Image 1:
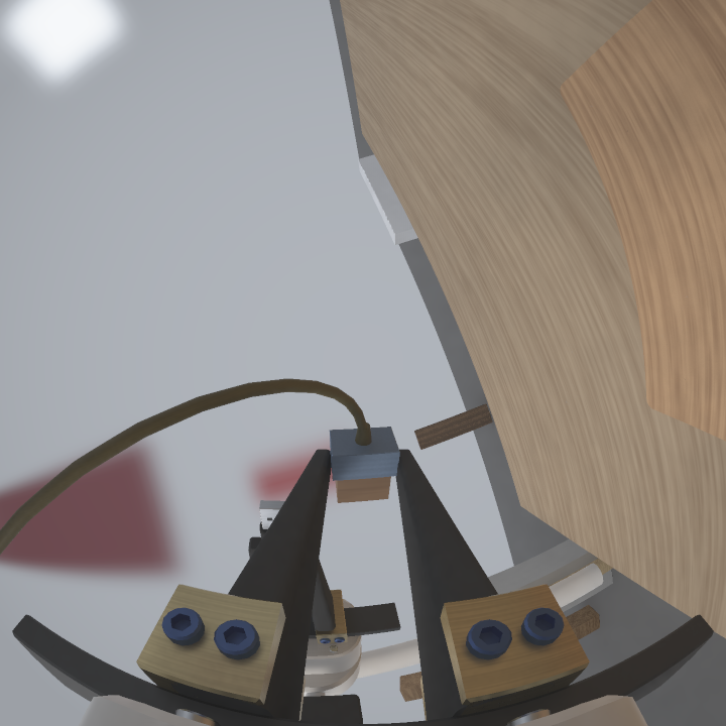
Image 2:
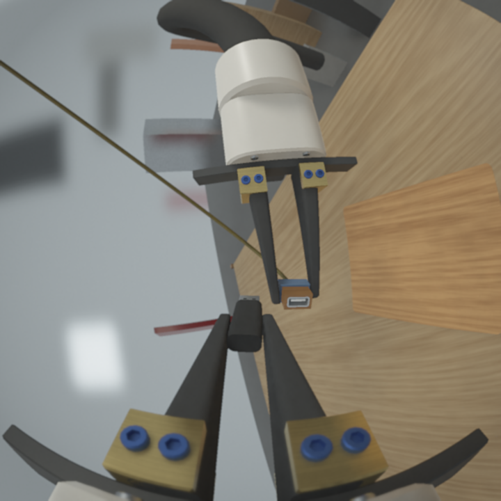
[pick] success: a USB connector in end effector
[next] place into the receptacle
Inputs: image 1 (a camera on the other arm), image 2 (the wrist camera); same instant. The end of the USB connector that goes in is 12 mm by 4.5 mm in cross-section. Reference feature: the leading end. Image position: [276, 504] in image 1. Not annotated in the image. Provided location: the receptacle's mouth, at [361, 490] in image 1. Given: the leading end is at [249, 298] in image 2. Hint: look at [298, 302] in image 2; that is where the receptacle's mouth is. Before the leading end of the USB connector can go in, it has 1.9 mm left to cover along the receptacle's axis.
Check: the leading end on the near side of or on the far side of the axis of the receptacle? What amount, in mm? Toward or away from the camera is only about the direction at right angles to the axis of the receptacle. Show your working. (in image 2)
Image 2: leading end at [249, 298], receptacle at [298, 302]
Image 1: leading end at [276, 504], receptacle at [361, 490]
Let g be the gap along the axis, d the offset away from image 2's camera, and s the offset to the right in image 2
s ≈ -29.1 mm
In image 2 it looks -14.1 mm out along the axis: 0.49 g + 0.85 d + 0.17 s = -14.1
In image 1 it looks 7.6 mm out along the axis: 0.67 g - 0.73 d + 0.08 s = 7.6
Solving: g = 1.9 mm, d = -11.9 mm
Final answer: Near side, 11.9 mm
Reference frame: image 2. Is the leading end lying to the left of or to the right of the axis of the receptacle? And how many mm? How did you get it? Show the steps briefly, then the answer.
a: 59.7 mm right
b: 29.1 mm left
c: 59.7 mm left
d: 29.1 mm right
Leading end at [249, 298], receptacle at [298, 302]
Gap along the axis ≈ 1.9 mm
Pushed straight in, it lands at [249, 297]
Its miss has a component of 46.2 px left
Scale that way ≈ 1.59 px/mm
Offset = 46.2 / 1.59 = 29.1 mm
Final answer: b
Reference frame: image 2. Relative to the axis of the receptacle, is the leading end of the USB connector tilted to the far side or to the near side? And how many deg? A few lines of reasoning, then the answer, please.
Leading end at [249, 298]
50 mm back along its center line: [244, 343]
If it were straight, that would be at [251, 349]
The difference has a component of 7.8 px to the near side
At about 1.89 px/mm, that's 7.8 / 1.89 = 4.1 mm
Its back end leans asin(4.1 / 50) = 5° that way, so its leading end points to the far side
Final answer: Far side, 5°
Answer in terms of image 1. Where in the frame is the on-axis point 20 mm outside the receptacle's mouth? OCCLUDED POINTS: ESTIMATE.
[359, 522]
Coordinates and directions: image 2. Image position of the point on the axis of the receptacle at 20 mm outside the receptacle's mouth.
[305, 317]
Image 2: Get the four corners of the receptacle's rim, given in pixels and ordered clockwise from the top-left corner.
[289, 298], [308, 298], [307, 305], [288, 305]
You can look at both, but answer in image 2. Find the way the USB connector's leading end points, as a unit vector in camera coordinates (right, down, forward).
[0.04, -0.17, 0.98]
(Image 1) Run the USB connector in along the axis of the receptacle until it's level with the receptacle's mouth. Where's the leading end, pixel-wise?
[275, 501]
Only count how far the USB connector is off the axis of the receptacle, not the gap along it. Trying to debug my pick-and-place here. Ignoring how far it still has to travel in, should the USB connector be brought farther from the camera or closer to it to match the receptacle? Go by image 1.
Farther
